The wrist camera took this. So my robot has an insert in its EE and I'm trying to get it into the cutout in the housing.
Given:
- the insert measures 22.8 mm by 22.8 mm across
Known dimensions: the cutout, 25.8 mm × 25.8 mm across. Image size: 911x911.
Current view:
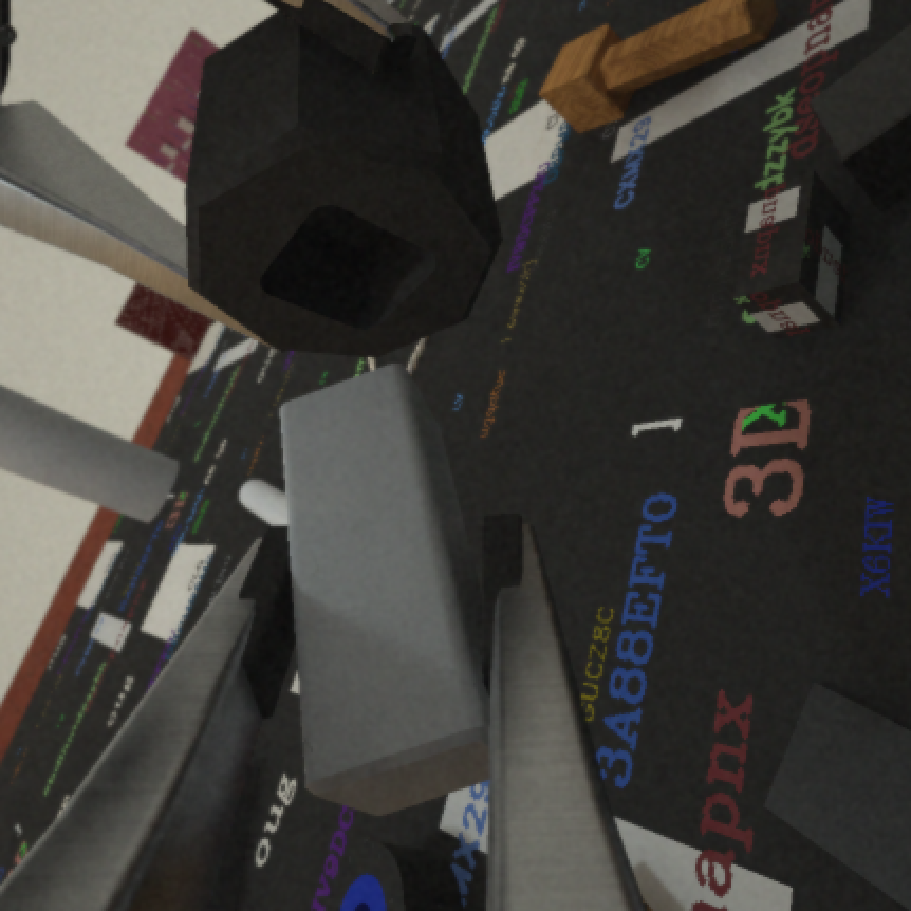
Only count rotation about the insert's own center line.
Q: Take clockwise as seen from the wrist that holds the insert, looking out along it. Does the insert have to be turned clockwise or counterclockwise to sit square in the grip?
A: clockwise
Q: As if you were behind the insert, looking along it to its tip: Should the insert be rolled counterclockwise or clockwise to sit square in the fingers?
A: clockwise
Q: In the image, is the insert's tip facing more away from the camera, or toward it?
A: away
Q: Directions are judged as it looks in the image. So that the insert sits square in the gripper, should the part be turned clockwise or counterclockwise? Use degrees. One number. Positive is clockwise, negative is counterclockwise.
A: 10.8
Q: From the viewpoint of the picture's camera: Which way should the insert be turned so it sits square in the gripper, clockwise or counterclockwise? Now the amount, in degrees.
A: clockwise, 10.8°
